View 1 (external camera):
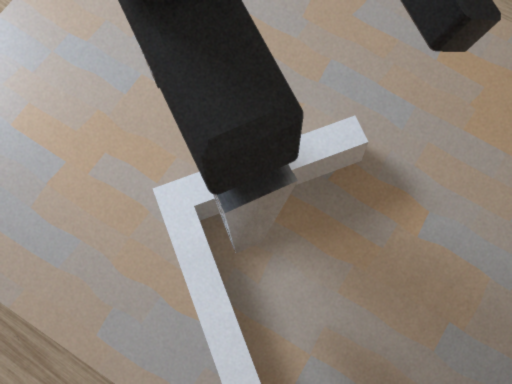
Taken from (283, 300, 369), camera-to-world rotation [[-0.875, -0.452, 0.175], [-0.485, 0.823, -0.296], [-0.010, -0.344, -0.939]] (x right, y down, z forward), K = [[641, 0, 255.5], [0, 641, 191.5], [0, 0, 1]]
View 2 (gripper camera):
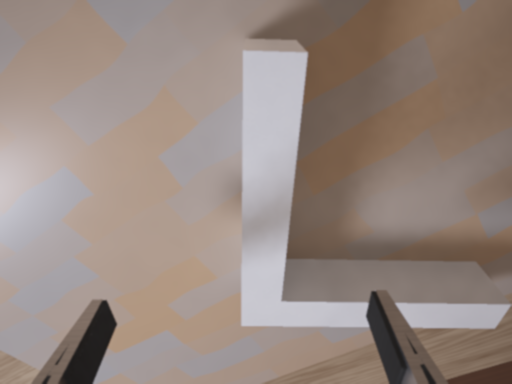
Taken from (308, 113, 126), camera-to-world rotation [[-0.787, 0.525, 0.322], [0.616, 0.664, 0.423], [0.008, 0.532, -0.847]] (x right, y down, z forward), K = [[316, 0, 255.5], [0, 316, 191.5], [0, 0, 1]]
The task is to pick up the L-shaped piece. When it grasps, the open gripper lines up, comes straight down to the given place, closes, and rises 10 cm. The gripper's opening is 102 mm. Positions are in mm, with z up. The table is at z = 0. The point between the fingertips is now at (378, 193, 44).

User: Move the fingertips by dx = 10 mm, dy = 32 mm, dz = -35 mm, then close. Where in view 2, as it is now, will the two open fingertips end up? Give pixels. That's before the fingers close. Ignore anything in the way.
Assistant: (172, 294) and (359, 288)

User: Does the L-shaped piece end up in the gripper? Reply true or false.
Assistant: false

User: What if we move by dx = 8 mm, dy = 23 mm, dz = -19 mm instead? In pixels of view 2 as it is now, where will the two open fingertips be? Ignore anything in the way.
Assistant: (154, 309) and (363, 302)

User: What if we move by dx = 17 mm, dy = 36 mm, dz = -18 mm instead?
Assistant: (161, 330) and (359, 323)

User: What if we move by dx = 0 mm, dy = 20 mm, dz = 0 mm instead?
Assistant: (150, 335) and (390, 327)
